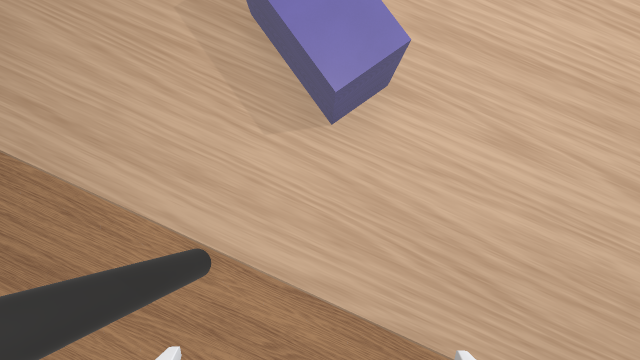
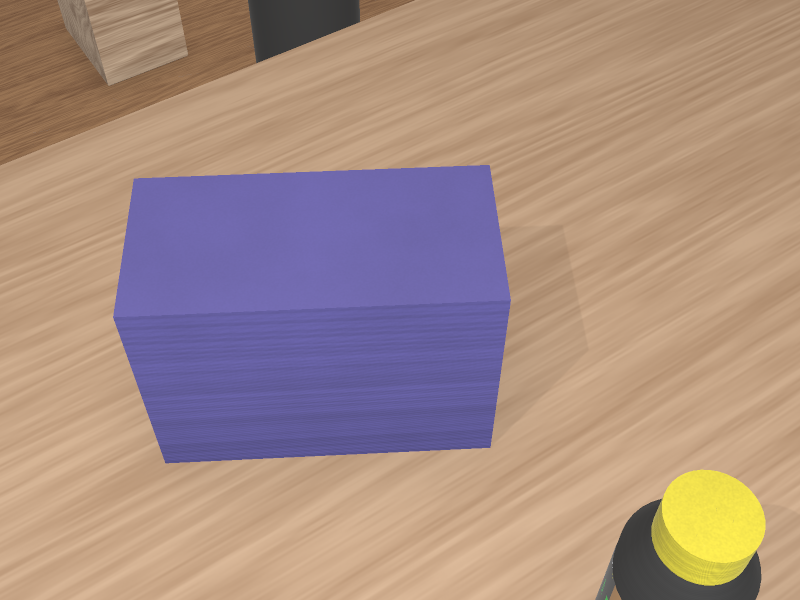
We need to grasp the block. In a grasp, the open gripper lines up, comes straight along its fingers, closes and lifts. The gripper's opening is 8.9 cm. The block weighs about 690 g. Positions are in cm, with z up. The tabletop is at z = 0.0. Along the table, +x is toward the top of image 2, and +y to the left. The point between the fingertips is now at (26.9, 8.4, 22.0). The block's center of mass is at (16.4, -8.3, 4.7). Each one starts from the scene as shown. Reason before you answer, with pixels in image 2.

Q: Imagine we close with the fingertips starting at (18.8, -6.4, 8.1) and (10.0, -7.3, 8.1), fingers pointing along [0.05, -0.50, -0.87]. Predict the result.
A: Open fingertips: (266, 212) and (273, 418)
Their height above the table: 8.1 cm
Way in: a finger hits the block at (234, 188).
Answer: A finger hits the block on the way in.

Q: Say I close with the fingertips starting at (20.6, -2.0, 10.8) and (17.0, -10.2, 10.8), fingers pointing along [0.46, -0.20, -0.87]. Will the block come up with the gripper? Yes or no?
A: Open fingertips: (140, 123) and (366, 195)
Their height above the table: 10.8 cm
Way in: clear.
Between the pads: nothing. They close 1.4 cm short of it.
Answer: No
